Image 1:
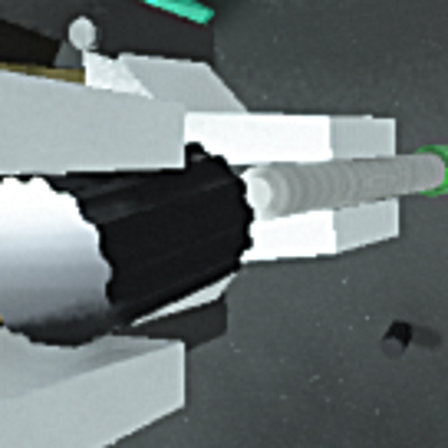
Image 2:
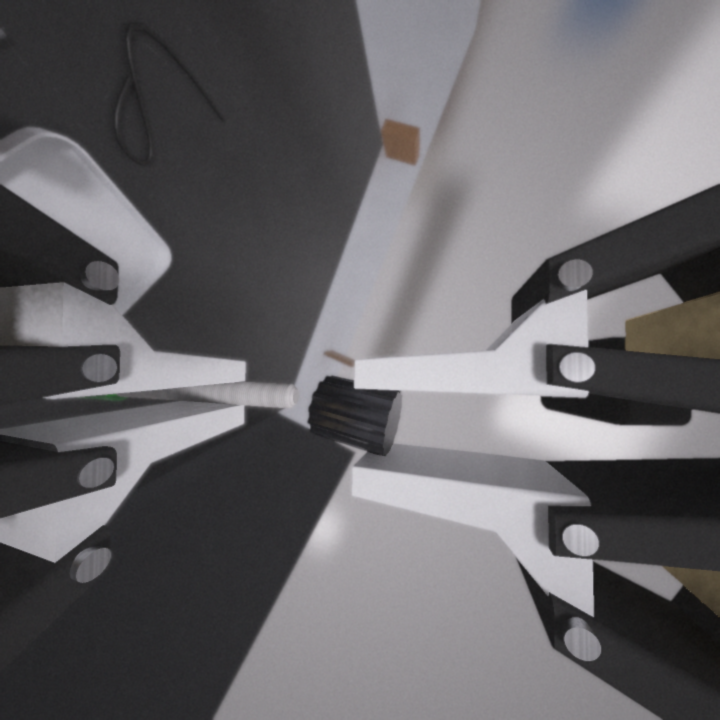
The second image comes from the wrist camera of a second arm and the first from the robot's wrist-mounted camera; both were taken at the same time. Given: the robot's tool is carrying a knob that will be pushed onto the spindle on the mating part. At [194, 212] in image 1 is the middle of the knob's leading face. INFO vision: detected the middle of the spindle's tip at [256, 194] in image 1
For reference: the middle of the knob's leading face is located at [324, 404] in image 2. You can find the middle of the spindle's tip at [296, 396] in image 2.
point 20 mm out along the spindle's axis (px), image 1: [147, 208]
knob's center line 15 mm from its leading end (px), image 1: [81, 252]
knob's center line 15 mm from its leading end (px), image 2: [376, 418]
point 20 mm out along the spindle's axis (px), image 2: [364, 400]
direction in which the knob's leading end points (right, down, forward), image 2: [-0.92, -0.18, 0.35]
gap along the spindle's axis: 9.3 mm
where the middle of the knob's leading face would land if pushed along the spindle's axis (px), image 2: [292, 402]
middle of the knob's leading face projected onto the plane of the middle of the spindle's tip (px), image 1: [240, 205]

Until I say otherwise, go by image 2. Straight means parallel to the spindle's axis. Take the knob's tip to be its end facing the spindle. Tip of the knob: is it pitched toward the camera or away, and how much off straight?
Away, 7°

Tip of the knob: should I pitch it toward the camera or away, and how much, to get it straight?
Toward, 7°

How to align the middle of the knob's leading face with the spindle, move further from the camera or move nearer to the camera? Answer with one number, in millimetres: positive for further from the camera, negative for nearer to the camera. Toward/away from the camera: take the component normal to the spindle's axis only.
+1.9

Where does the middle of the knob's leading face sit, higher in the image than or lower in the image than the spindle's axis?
lower

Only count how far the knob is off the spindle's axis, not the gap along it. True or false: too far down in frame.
True

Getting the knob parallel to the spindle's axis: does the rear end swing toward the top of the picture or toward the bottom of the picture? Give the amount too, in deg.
up, 10°

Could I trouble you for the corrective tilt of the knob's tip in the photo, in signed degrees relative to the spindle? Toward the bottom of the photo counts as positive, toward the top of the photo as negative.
+10°
